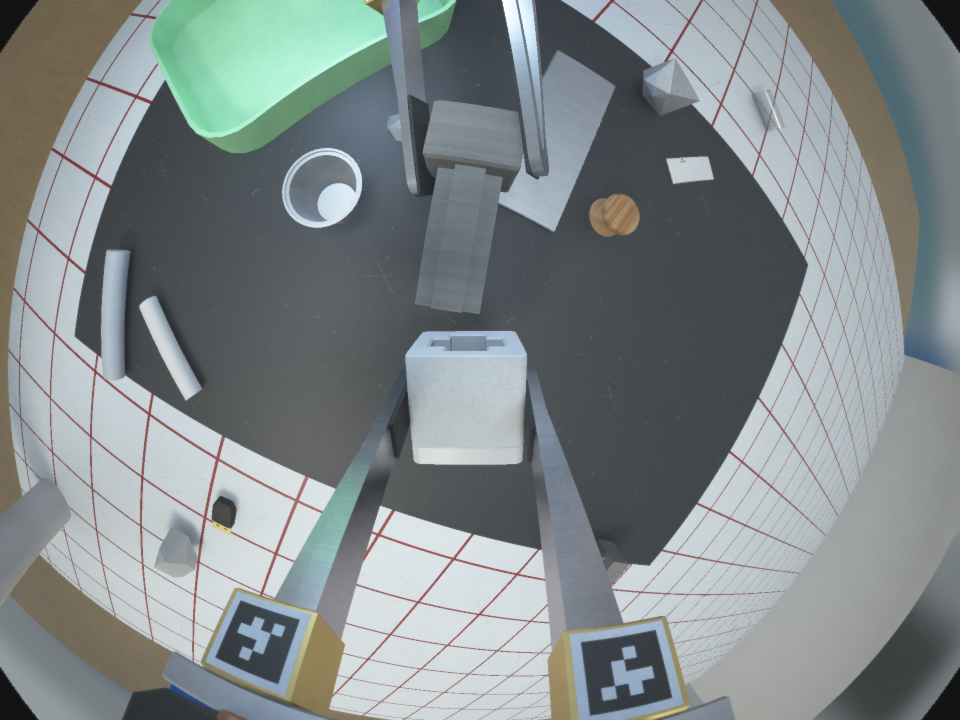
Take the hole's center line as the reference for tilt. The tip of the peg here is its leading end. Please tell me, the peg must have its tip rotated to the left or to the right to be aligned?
To the right.

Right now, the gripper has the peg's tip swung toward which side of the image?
Left

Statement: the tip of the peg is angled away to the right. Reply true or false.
false

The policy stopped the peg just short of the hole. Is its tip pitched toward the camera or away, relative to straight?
Its tip is pitched toward the camera.

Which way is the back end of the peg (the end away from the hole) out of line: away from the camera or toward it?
Away from the camera

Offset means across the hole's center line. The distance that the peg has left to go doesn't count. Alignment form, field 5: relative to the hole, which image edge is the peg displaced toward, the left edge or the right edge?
Left edge

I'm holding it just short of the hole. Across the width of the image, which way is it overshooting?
To the left.

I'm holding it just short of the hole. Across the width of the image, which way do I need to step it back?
To the right.

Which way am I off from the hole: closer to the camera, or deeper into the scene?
Deeper into the scene.

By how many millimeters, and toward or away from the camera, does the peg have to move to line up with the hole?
4 mm toward the camera.

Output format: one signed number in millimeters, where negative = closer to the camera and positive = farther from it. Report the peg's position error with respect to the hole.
4
